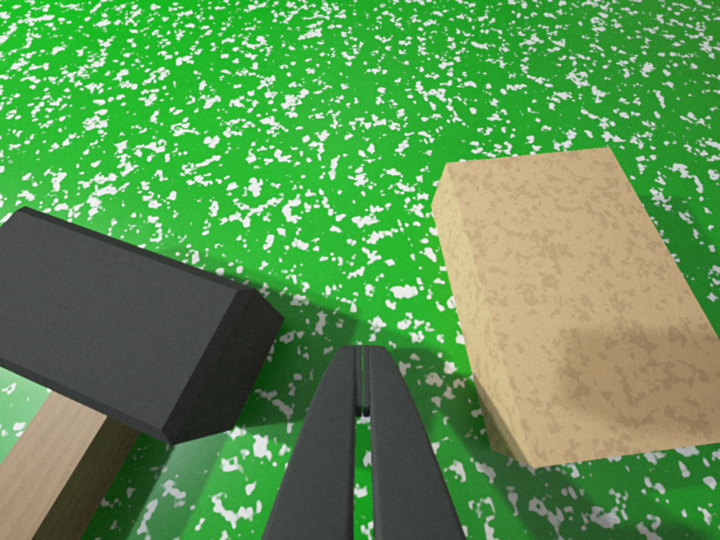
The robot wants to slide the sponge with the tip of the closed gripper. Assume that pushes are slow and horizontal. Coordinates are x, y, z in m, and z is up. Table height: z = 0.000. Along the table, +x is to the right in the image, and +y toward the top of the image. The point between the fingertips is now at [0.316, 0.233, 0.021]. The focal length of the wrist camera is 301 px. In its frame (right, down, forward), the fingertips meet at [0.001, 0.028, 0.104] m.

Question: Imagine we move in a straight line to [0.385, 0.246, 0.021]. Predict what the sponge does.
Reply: It slides, and turns counterclockwise by about 25° (seen from above).

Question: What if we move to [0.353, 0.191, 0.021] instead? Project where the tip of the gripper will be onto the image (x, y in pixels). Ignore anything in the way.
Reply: [489, 497]

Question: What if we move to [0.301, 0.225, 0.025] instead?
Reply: [313, 373]

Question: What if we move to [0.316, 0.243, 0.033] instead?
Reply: [362, 312]
